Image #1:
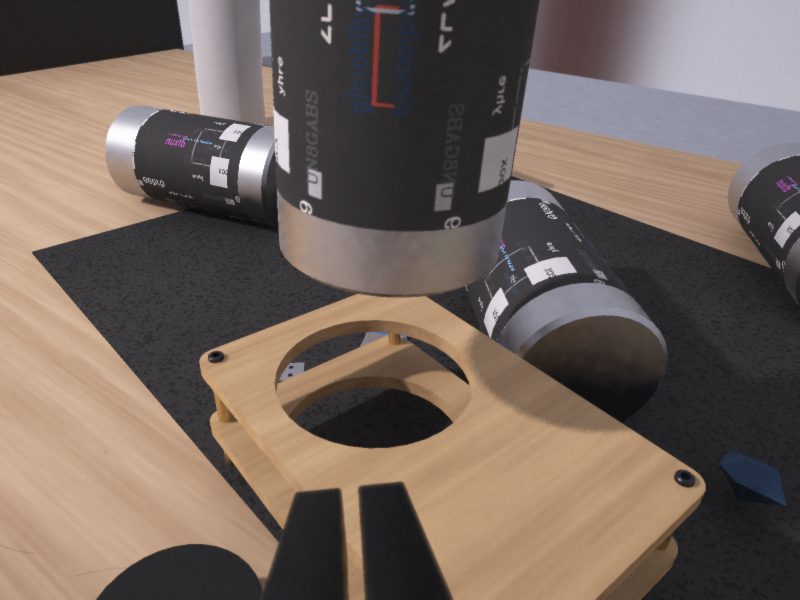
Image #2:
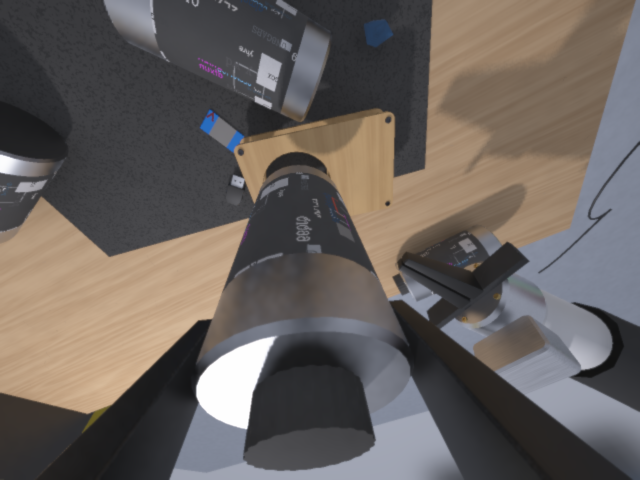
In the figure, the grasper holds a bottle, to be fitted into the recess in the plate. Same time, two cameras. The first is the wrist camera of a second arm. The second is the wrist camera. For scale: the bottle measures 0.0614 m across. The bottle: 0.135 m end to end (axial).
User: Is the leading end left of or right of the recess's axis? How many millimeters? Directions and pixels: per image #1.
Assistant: 3.6 mm right
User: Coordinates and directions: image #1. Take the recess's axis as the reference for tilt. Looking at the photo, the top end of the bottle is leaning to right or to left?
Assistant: right
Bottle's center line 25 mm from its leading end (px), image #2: [300, 222]
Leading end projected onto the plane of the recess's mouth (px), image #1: [385, 372]
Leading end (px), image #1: [389, 246]
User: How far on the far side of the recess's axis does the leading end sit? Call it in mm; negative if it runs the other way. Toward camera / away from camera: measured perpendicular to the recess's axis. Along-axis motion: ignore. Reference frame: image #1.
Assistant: +1.5
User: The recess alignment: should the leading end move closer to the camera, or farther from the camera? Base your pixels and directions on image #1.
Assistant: Closer
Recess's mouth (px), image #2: [297, 187]
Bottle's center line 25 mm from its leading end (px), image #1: [394, 160]
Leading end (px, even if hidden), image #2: [299, 206]
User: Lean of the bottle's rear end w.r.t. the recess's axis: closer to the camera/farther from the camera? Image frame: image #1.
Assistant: Farther
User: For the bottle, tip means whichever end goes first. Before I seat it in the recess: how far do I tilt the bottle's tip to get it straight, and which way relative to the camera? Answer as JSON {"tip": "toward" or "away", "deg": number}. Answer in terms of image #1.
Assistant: {"tip": "away", "deg": 2}
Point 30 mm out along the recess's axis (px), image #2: [299, 201]
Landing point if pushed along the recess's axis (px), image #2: [298, 183]
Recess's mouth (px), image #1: [374, 375]
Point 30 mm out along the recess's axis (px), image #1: [375, 296]
